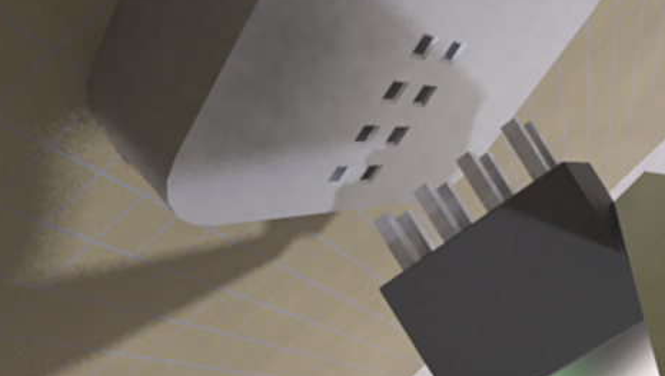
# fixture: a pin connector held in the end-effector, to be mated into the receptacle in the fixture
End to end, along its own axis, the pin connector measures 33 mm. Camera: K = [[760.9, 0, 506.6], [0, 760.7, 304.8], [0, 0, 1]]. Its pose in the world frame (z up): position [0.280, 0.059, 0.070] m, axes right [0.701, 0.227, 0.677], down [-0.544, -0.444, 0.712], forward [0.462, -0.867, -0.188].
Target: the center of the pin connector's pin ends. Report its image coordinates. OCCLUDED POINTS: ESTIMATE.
(453, 171)

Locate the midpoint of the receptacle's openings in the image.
(395, 115)

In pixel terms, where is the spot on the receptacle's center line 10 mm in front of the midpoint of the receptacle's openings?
(439, 160)

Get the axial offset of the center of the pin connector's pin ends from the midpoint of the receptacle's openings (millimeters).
12.5 mm

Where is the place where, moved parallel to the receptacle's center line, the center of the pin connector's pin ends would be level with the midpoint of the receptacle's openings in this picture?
(398, 115)

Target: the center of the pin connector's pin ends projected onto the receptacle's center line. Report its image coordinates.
(450, 171)

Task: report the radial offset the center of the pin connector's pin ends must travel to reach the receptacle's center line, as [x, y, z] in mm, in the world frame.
[-0.8, 0.5, 0.0]

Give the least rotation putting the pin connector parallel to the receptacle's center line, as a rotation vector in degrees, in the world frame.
[-14, 6, 0]

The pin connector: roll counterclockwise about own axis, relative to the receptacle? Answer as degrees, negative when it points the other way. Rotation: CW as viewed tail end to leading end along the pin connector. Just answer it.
-8

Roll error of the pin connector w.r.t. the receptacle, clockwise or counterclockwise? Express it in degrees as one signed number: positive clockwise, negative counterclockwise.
8

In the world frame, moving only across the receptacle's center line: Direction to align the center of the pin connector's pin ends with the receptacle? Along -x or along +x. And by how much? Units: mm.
-x, 0.8 mm

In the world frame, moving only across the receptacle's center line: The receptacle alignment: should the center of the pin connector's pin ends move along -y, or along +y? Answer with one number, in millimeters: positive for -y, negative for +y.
-0.5

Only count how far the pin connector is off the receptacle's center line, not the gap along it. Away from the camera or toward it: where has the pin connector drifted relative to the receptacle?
Away from it

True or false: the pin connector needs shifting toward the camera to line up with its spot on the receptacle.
True

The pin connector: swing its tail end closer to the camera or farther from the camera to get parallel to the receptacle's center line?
closer

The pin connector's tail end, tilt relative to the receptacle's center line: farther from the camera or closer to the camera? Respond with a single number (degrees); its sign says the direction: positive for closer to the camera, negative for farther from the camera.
-9

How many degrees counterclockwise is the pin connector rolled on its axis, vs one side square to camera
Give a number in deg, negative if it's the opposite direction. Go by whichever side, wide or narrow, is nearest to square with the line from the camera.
18

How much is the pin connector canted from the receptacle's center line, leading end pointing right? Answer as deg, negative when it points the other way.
12

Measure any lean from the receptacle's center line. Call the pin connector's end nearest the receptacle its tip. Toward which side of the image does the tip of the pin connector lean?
Right
